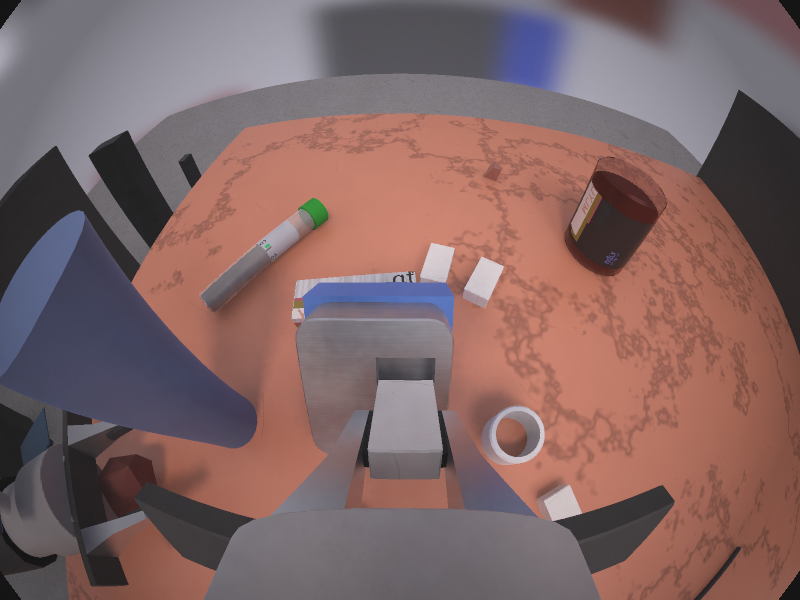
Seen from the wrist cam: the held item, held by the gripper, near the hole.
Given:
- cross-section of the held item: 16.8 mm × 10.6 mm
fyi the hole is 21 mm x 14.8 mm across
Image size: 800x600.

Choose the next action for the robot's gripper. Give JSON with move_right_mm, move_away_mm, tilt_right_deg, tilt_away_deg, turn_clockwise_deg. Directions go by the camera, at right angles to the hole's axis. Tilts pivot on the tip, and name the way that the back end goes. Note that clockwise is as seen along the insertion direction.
{"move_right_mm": 0.0, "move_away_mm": 1.4, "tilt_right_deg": 0, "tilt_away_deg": 0, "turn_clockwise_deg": 0}
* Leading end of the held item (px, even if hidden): (405, 393)
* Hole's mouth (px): (405, 376)
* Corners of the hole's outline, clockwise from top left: (375, 357), (435, 357), (433, 392), (377, 392)
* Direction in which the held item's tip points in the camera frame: [0.02, -0.27, 0.96]

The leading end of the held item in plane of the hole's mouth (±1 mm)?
No
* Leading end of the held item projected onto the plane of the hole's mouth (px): (405, 372)
